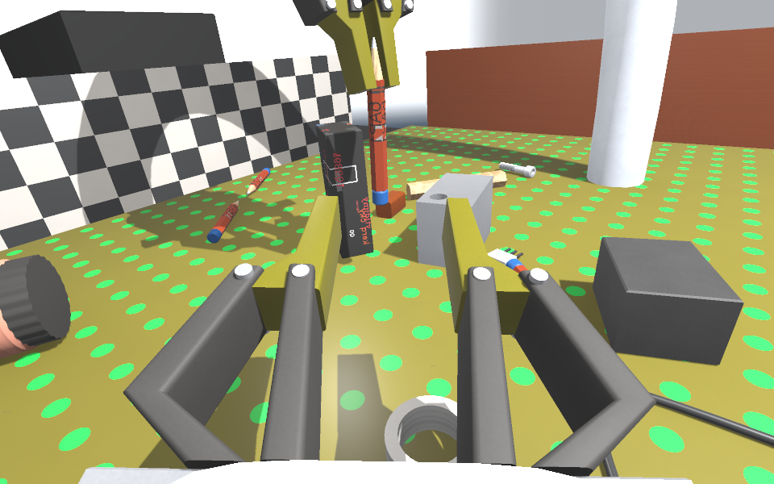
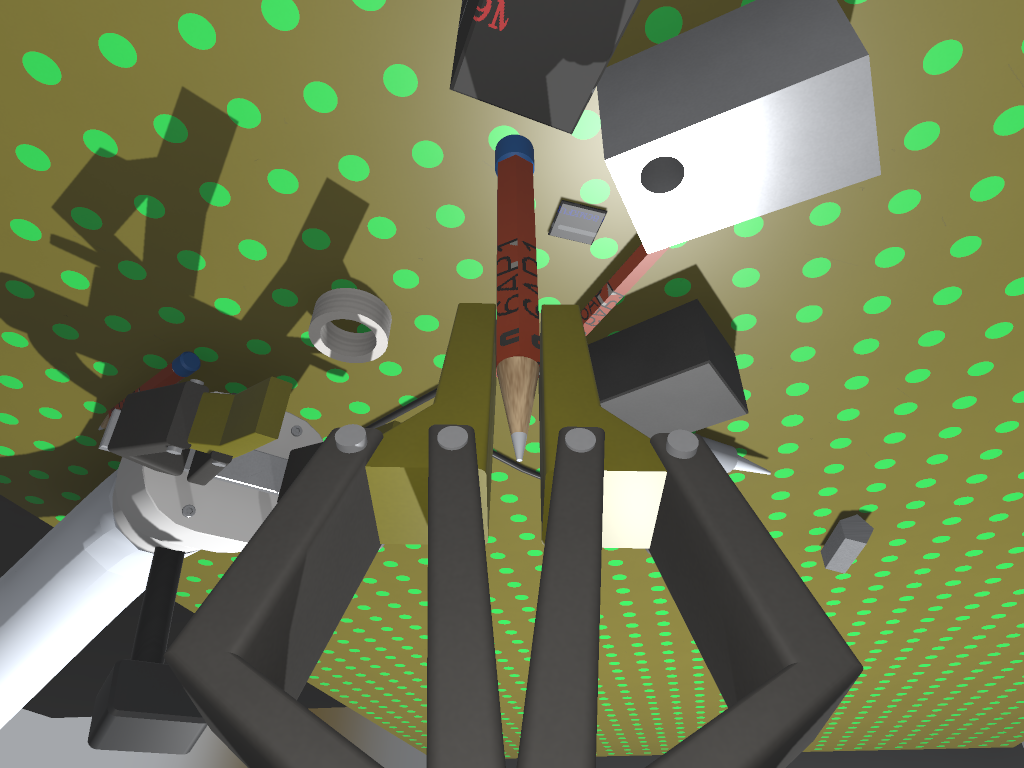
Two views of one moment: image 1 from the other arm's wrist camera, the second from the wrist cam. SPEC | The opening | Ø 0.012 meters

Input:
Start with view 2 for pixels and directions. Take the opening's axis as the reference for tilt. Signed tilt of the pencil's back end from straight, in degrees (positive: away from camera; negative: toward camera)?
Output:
+2°
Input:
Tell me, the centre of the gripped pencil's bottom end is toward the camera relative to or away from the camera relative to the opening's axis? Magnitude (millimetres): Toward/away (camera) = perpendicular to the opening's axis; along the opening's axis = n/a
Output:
16.9 mm toward
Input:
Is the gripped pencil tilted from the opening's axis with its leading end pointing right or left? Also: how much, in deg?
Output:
1 deg left
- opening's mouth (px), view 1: [438, 196]
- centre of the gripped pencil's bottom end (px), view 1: [380, 203]
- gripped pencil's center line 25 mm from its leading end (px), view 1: [378, 164]
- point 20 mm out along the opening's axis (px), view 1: [438, 167]
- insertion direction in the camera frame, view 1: [0.07, 0.90, 0.44]
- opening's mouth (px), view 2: [662, 175]
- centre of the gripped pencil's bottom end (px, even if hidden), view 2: [514, 149]
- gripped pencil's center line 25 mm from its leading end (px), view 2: [515, 212]
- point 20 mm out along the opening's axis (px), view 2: [671, 222]
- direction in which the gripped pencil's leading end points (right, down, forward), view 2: [-0.01, -0.80, 0.59]
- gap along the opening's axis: 4.4 mm
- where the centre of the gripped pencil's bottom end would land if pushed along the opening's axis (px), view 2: [514, 139]
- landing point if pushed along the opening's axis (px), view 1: [381, 209]
